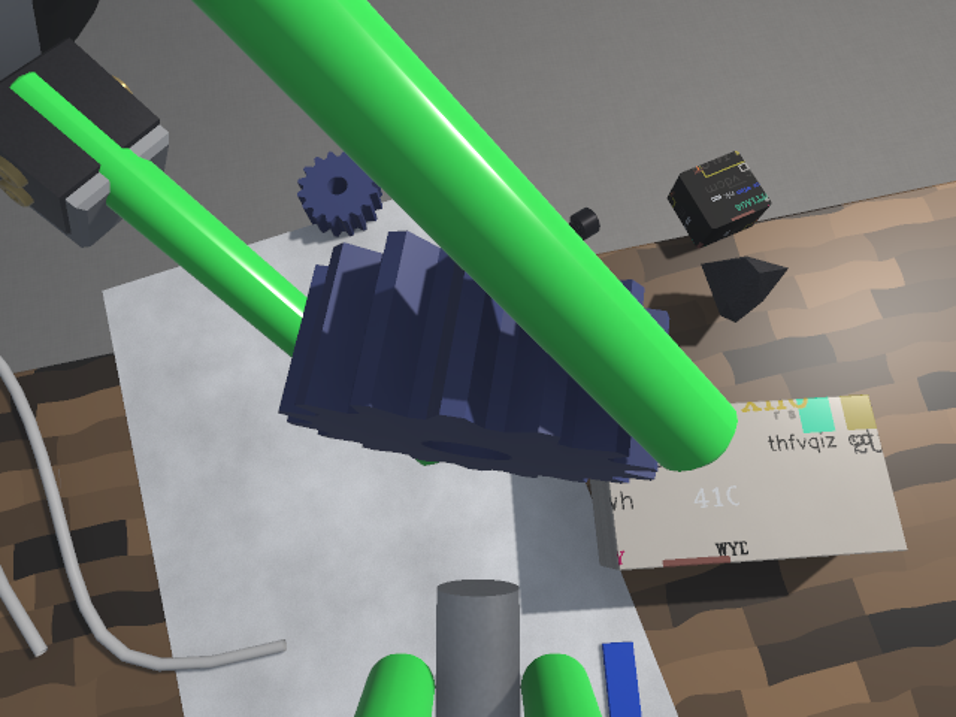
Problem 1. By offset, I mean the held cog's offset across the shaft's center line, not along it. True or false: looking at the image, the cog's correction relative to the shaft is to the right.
True

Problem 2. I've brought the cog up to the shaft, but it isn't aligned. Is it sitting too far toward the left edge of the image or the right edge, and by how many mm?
The left edge, 1.7 mm

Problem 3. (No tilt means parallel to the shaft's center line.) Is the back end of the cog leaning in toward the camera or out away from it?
away

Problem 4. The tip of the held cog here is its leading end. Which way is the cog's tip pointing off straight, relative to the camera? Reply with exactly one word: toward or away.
toward

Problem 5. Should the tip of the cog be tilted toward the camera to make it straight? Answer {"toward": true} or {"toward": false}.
{"toward": false}

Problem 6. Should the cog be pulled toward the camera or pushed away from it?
pushed

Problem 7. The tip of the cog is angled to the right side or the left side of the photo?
It is angled to the left side.

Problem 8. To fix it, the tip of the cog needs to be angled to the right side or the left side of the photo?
It needs to be angled to the right side.
